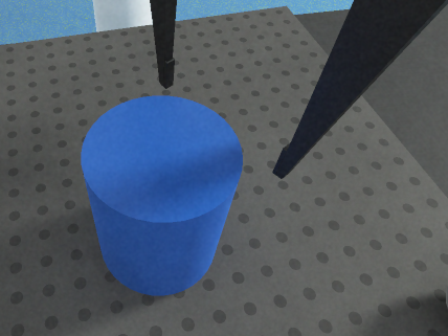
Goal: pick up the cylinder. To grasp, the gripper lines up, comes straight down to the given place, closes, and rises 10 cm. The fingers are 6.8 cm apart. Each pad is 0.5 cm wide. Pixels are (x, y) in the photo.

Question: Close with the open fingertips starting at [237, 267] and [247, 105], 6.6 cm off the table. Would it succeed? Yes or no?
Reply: No
